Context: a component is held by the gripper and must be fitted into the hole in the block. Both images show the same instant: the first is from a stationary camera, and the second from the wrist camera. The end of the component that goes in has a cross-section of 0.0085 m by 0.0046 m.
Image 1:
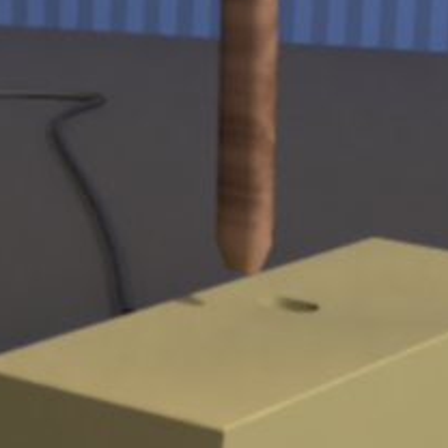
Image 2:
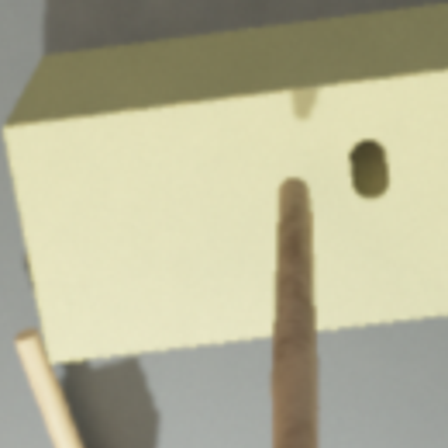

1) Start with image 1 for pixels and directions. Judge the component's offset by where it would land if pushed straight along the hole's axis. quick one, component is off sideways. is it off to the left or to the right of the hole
to the left

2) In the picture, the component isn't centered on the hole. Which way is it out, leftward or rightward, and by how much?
Leftward, 7 mm

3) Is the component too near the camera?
Yes

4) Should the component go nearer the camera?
No

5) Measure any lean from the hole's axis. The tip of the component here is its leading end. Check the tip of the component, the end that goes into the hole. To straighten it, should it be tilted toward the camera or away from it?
Toward the camera

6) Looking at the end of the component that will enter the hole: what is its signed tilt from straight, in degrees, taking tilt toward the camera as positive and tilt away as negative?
-2°
